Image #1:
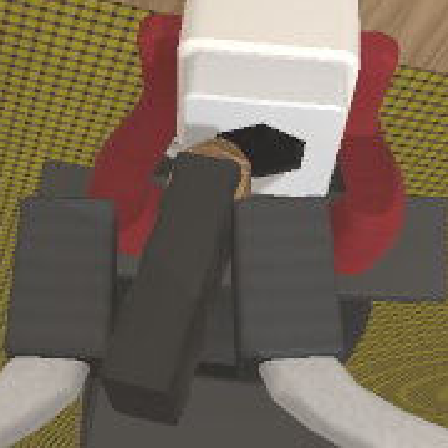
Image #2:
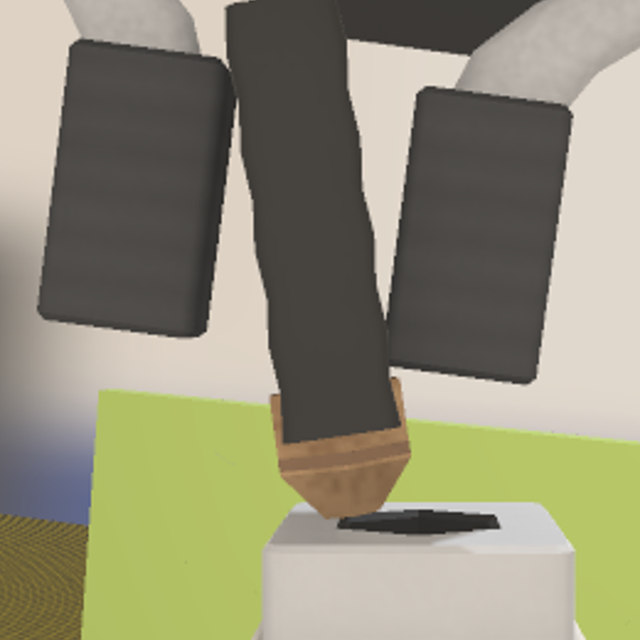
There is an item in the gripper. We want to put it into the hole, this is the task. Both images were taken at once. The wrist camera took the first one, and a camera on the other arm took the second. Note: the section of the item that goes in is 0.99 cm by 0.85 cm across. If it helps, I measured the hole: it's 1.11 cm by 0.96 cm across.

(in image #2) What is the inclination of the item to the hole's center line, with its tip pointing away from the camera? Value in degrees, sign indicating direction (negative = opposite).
-1

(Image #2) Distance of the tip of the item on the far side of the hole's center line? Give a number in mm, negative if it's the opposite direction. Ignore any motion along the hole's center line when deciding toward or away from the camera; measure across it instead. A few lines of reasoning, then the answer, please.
Image #2: tip at (351, 513), hole at (418, 521)
Image #1: tip at (222, 147), hole at (259, 152)
Let g be the gap along the axis, d the offset away from image #2's camera, and s the offset to the right in image #2
s ≈ -4.4 mm
In image #2 it looks 0.6 mm out along the axis: 0.99 g + 0.14 d = 0.6
In image #1 it looks -0.2 mm out along the axis: 0.83 g - 0.55 d = -0.2
Solving: g = 0.5 mm, d = 1.1 mm
Final answer: +1.1

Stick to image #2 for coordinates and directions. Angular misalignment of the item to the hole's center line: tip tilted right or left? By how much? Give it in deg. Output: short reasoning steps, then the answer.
Tip at (351, 513)
30 mm back along its center line: (287, 66)
If it were straight, that would be at (351, 60)
The difference has a component of 64.2 px left
At about 15.14 px/mm, that's 64.2 / 15.14 = 4.2 mm
Its back end leans asin(4.2 / 30) = 8° that way, so its tip points right
Final answer: Right, 8 deg
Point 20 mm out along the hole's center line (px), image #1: (244, 303)
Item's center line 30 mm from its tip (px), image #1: (148, 376)
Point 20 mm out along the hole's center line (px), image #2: (418, 217)
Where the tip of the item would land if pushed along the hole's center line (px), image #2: (351, 519)
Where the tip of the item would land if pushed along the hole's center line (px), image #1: (222, 144)

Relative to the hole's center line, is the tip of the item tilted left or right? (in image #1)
Right
